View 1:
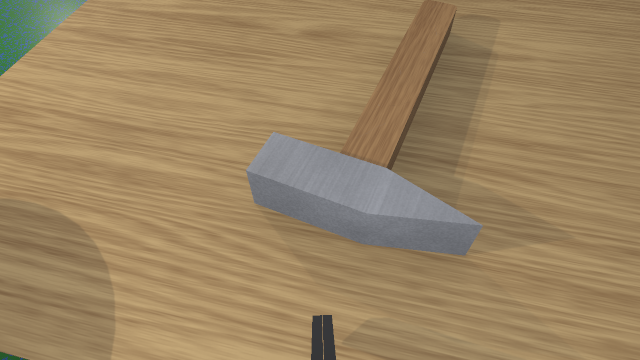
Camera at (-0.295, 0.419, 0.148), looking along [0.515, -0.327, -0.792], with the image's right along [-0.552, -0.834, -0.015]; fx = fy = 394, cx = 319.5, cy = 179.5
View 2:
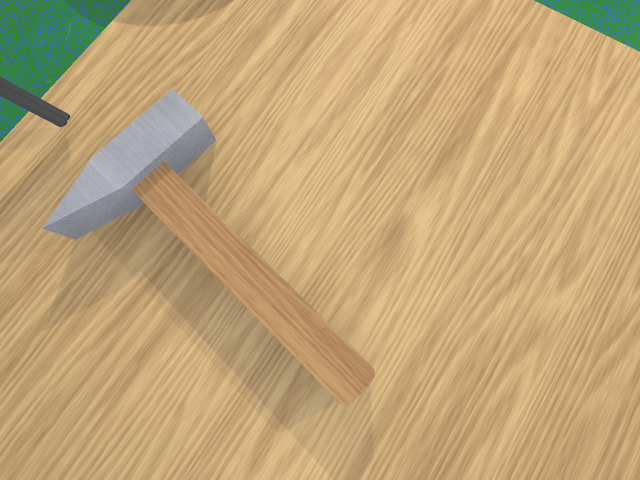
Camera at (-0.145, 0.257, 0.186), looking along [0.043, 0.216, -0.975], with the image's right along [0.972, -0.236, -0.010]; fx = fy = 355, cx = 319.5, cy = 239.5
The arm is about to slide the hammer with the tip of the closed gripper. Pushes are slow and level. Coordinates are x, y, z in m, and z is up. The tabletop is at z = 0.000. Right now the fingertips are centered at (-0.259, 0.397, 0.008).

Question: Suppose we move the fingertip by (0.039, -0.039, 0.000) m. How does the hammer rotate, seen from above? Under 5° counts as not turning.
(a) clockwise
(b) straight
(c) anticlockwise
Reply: b
